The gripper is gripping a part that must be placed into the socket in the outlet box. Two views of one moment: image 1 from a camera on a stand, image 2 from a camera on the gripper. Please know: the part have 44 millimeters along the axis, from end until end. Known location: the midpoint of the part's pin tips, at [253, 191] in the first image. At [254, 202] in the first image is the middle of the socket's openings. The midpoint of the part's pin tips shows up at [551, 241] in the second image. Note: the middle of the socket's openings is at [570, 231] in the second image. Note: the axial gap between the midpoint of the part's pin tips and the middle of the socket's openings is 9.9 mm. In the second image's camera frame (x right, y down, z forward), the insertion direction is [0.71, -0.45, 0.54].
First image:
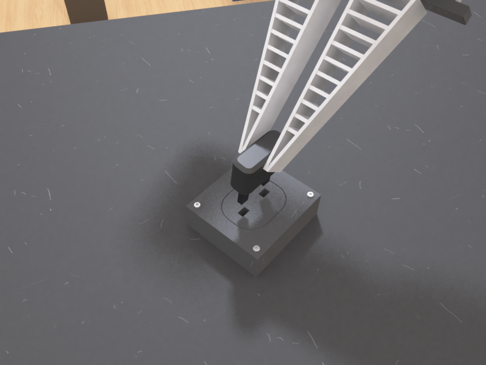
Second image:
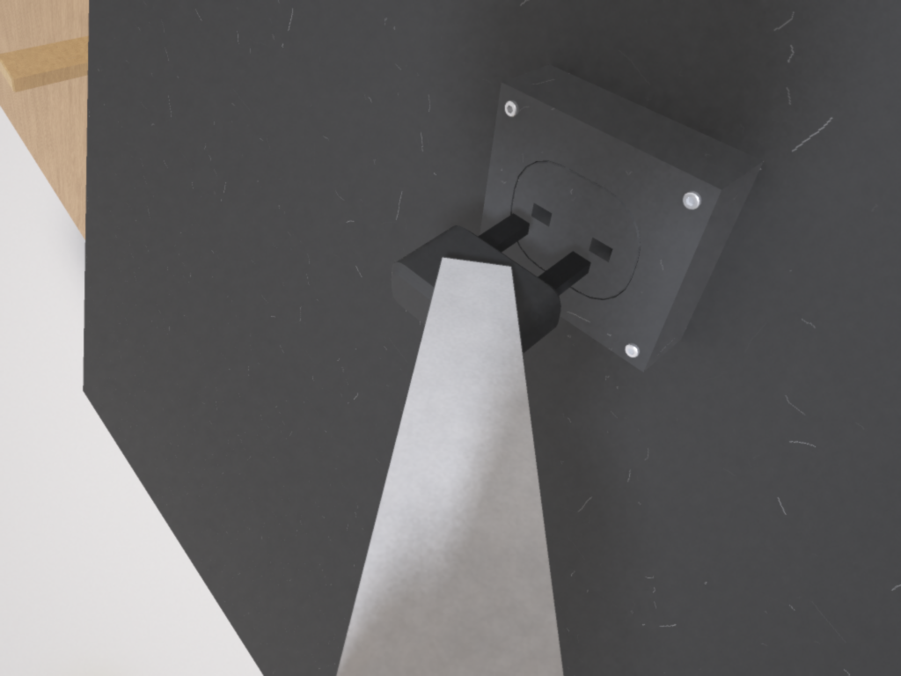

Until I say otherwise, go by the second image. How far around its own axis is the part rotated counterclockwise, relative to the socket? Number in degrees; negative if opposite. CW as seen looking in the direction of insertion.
-1
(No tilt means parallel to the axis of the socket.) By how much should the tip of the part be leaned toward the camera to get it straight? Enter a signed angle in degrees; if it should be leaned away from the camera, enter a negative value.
-5°
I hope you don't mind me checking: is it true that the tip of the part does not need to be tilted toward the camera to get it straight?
Yes
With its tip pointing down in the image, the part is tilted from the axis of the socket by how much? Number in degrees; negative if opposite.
-3
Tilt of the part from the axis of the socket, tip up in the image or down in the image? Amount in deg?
3° up
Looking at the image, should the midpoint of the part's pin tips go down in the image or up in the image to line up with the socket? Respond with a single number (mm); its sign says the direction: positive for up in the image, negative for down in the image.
-0.4
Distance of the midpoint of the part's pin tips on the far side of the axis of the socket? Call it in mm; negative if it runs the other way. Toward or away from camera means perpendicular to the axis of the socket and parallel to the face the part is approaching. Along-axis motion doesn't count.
-1.3
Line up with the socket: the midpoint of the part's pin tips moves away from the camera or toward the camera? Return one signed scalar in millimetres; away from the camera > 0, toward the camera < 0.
1.3
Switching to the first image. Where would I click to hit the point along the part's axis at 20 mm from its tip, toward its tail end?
[257, 173]
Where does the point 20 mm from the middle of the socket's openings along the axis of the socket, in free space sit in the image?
[255, 183]
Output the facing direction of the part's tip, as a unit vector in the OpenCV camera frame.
[-0.09, 0.59, 0.80]
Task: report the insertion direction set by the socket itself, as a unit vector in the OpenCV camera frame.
[-0.02, 0.65, 0.76]
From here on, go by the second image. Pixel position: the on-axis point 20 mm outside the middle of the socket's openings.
[526, 258]
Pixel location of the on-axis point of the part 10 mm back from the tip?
[527, 257]
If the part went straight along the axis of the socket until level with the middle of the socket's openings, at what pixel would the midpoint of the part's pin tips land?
[572, 228]
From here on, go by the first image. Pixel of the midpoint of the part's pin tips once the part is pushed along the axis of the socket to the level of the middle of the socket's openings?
[252, 200]
